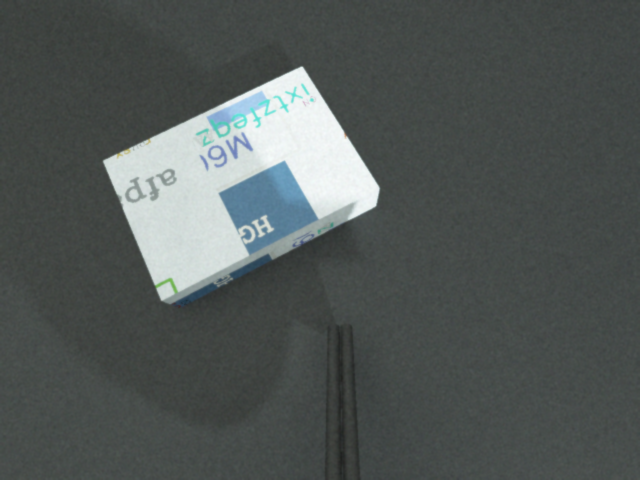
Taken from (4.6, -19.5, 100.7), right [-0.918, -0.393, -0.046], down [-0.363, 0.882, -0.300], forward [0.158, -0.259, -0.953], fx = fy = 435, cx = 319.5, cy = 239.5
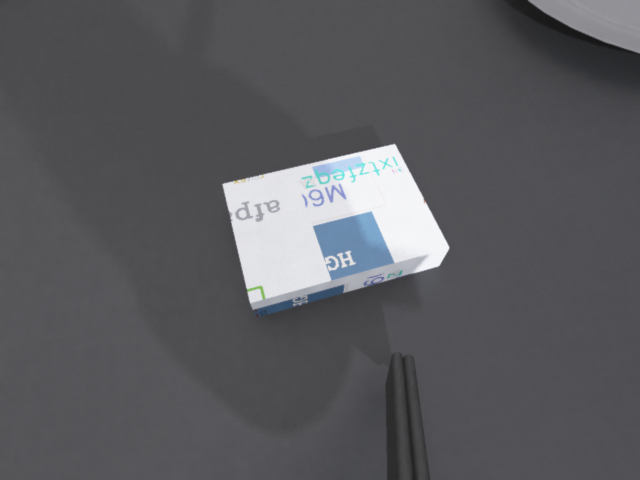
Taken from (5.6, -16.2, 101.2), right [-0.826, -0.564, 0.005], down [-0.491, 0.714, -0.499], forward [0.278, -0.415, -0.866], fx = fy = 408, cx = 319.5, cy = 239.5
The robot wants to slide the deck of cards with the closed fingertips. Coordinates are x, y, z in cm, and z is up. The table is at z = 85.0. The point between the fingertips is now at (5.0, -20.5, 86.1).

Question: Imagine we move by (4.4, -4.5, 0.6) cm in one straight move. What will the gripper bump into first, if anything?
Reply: The deck of cards

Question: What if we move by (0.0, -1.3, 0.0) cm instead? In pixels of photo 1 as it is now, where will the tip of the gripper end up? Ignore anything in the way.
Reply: (354, 304)

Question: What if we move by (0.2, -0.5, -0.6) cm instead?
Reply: (339, 326)

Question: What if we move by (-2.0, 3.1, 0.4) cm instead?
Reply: (362, 466)

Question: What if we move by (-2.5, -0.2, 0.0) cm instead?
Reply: (415, 364)
